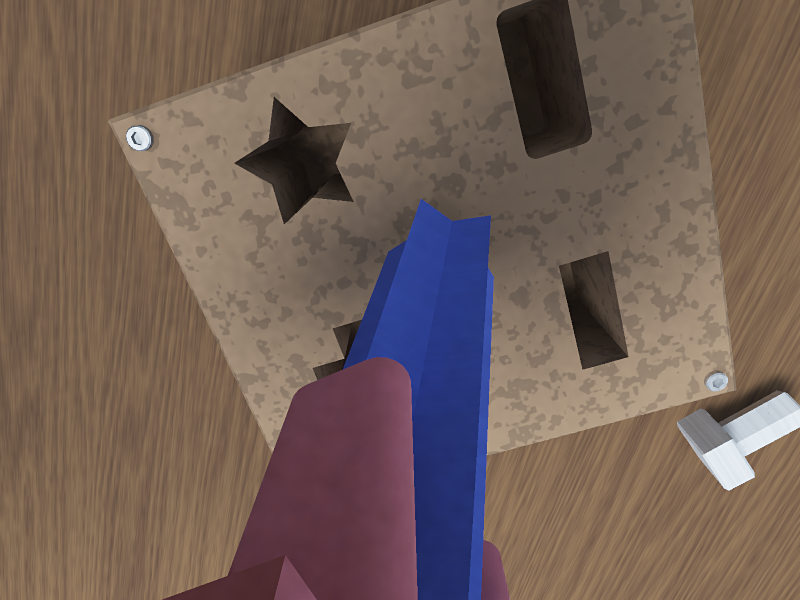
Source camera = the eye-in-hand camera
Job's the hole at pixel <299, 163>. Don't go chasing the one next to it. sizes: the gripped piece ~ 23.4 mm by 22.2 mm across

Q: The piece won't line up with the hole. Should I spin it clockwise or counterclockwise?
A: Spin it 7° clockwise.

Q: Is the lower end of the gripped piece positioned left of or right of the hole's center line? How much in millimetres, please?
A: Right, 31.0 mm

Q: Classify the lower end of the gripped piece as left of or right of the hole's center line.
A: Right

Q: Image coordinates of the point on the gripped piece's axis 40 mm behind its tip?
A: (418, 375)

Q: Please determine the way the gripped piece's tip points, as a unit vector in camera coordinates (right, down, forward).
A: [0.16, -0.55, 0.82]

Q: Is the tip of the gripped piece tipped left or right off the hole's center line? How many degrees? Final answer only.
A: Right, 9°

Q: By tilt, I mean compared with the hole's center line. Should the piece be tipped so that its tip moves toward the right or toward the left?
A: Its tip should move toward the left.

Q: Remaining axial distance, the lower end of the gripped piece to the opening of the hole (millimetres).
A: Can't tell exactly when looking along the axis: about 0 to 10 mm. A look from the side would help.

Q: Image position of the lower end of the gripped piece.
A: (444, 249)

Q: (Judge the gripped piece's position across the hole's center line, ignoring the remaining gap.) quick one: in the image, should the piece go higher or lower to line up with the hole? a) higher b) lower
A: a

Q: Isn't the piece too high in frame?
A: No

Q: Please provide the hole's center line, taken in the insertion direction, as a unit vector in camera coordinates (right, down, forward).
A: [0.00, -0.35, 0.94]

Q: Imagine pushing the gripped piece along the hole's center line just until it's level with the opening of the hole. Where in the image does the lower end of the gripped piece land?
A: (442, 240)

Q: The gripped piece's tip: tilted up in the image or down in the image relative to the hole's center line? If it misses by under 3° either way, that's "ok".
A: Up

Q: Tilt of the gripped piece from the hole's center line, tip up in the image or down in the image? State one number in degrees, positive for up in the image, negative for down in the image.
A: 13
